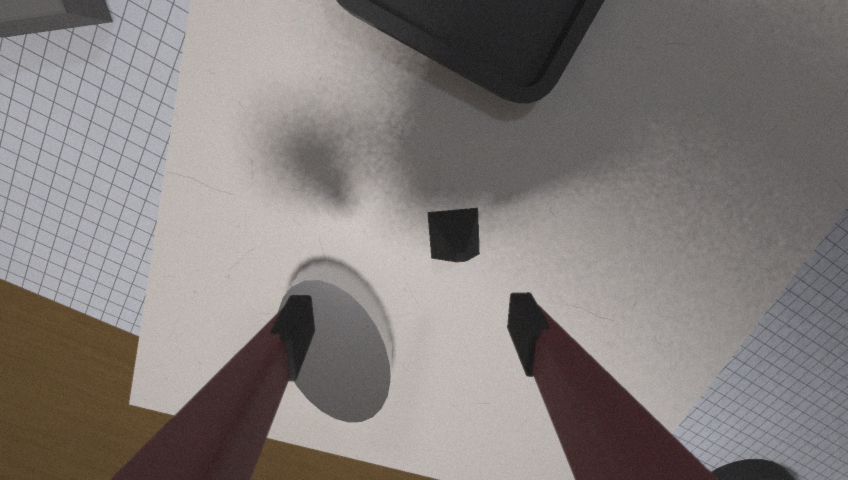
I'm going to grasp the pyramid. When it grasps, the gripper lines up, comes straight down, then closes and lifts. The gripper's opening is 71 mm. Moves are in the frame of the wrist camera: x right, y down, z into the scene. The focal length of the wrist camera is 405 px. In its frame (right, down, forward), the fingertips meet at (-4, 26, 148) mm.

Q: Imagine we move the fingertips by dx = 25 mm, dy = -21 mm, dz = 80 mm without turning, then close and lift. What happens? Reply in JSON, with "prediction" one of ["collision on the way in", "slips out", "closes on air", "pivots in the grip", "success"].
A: {"prediction": "success"}

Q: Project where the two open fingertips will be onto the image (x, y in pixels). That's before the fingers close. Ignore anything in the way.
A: (396, 249) and (522, 248)

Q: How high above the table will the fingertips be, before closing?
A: 23 mm
